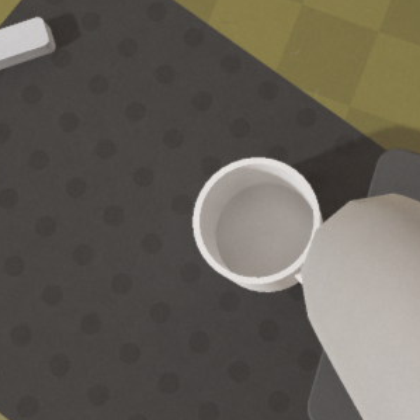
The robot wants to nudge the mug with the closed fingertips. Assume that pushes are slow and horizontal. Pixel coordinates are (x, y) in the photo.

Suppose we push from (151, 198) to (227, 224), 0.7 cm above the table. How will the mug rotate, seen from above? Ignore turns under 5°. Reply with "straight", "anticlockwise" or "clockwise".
straight

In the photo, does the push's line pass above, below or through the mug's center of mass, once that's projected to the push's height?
Through it

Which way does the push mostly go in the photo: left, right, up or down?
right
